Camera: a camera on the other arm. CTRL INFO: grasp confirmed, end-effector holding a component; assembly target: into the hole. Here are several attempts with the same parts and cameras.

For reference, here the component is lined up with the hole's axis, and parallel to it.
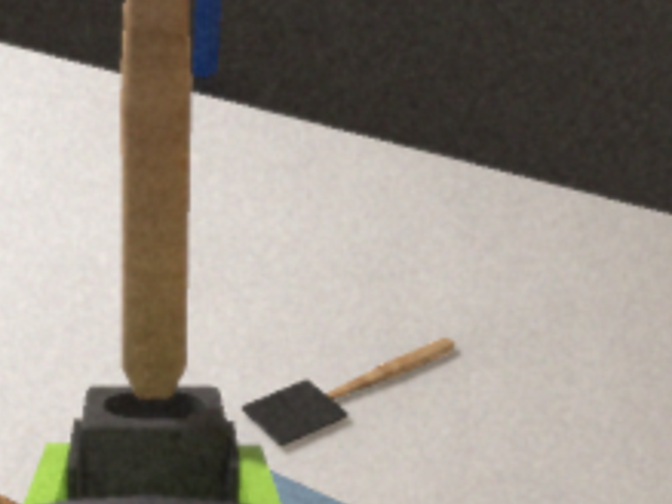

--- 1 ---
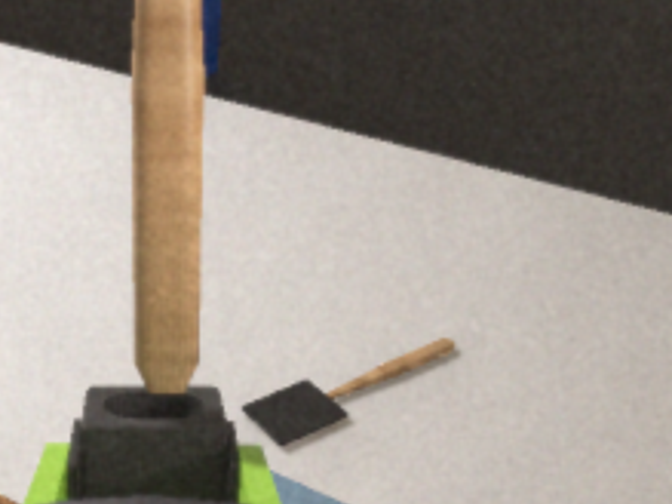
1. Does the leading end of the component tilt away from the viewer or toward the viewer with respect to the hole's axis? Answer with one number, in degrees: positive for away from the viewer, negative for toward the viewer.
0

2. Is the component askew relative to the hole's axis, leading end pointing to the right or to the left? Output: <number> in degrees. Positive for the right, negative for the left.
0

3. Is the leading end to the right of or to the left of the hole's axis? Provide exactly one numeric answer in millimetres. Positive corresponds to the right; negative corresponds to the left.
1.8

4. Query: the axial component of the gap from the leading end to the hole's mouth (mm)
3.0

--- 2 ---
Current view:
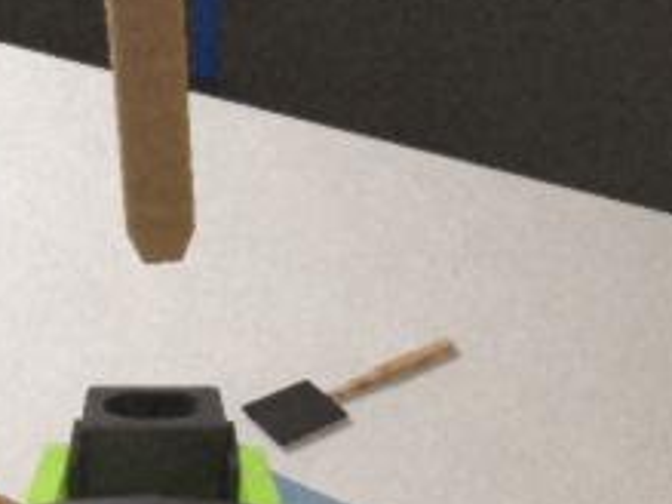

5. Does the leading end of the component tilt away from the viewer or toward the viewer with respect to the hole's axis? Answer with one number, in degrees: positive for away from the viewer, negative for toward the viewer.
0

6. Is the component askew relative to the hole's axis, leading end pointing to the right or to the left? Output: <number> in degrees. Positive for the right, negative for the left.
5

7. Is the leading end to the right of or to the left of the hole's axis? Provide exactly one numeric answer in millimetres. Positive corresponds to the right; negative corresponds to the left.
1.1

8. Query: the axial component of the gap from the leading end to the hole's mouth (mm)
21.8

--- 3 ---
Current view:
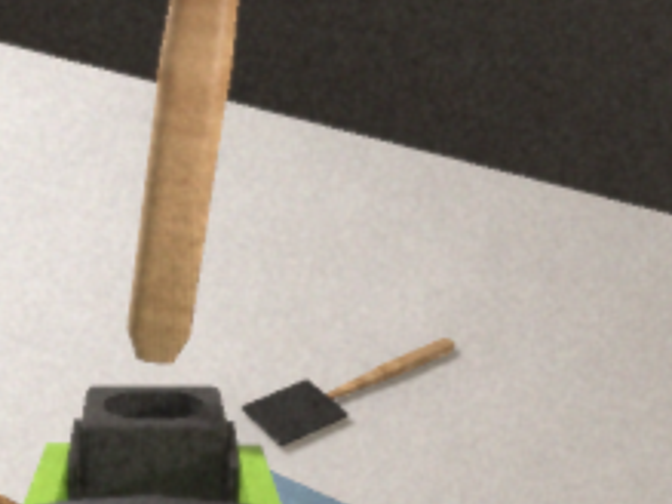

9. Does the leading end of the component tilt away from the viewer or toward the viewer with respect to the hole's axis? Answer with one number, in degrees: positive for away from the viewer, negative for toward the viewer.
0

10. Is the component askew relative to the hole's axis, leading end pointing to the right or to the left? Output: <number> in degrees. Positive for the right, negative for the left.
-7

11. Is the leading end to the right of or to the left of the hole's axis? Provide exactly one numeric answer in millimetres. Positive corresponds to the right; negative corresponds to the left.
0.1

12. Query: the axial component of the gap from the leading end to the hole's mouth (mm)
6.2

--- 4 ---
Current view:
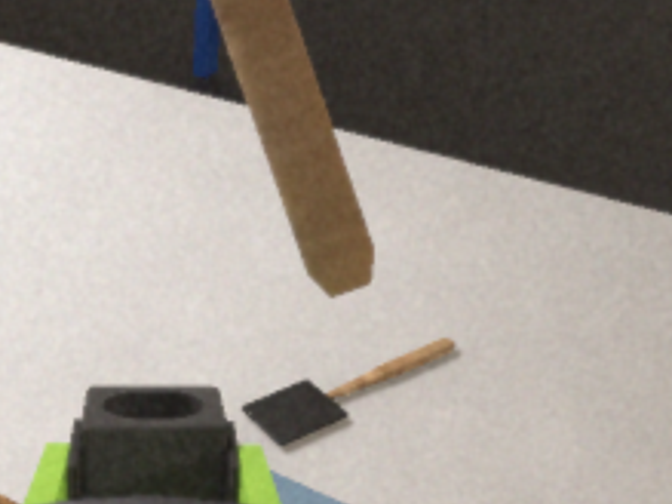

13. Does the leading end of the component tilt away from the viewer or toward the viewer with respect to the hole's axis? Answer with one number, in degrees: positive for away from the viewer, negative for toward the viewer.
-15

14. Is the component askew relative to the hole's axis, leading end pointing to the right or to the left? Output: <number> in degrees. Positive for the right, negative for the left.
22

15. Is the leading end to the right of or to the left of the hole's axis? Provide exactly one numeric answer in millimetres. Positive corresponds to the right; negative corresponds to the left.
26.2

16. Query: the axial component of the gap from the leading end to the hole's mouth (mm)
18.5

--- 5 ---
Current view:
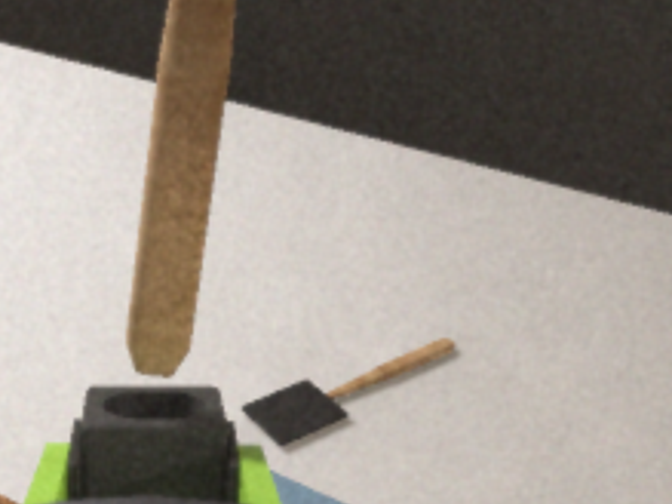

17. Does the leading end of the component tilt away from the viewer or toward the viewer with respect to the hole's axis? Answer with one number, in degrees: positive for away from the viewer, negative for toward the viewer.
-4

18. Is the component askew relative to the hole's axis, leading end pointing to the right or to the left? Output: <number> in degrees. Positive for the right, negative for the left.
-7

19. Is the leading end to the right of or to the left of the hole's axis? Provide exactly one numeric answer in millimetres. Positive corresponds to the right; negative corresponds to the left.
0.0

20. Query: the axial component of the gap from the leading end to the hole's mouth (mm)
5.3

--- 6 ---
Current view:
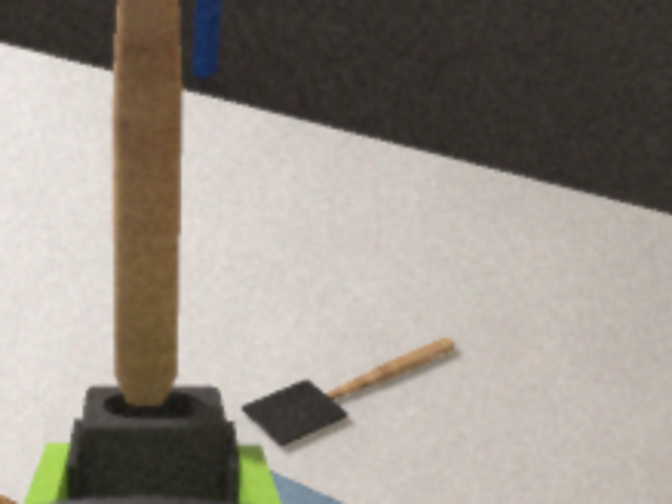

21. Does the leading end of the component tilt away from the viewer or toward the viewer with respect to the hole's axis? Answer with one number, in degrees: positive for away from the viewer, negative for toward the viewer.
0

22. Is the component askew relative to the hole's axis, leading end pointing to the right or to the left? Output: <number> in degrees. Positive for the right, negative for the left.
0

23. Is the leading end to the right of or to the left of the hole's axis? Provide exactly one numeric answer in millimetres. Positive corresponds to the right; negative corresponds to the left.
-1.2

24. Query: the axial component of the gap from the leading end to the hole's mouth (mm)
0.2

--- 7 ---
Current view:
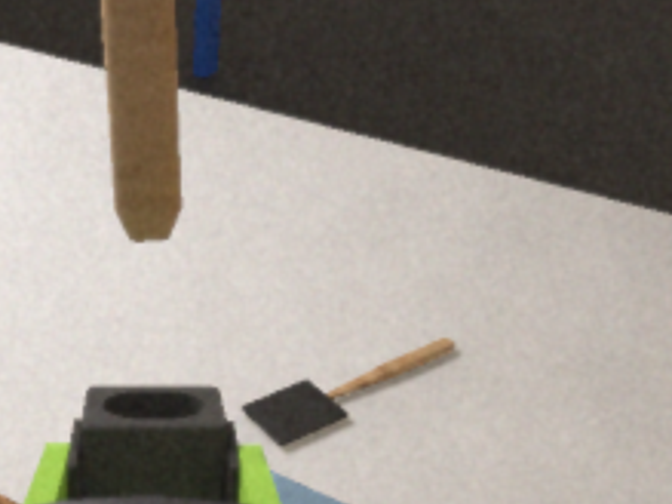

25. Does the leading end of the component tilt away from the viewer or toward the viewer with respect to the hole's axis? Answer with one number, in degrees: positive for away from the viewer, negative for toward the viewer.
1

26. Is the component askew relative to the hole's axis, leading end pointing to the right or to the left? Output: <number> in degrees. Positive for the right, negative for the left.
3

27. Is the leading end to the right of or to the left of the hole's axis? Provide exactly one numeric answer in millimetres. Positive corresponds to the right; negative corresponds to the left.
-0.7

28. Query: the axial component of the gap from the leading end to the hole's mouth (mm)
23.6
